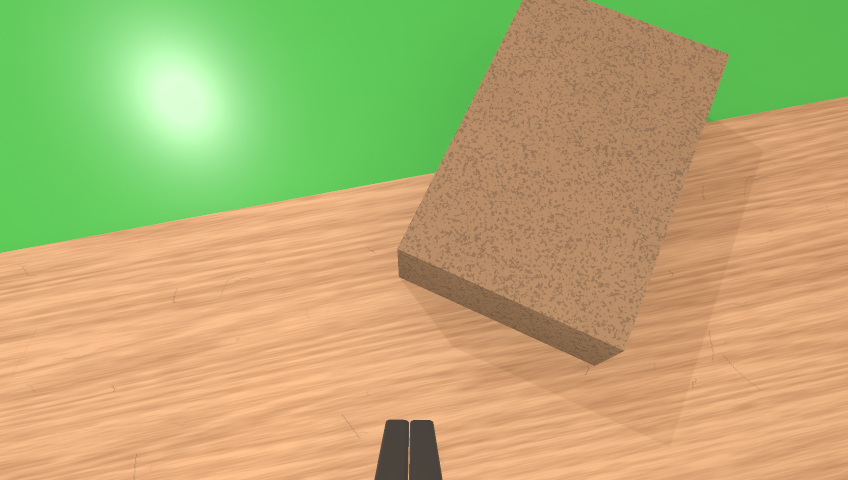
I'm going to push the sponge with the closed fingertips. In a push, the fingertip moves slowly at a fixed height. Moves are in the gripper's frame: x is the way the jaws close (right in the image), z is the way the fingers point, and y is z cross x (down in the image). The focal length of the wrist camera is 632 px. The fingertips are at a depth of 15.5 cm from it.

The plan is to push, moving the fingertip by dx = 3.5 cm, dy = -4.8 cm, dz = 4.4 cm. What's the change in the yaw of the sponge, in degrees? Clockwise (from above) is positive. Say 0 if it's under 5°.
0
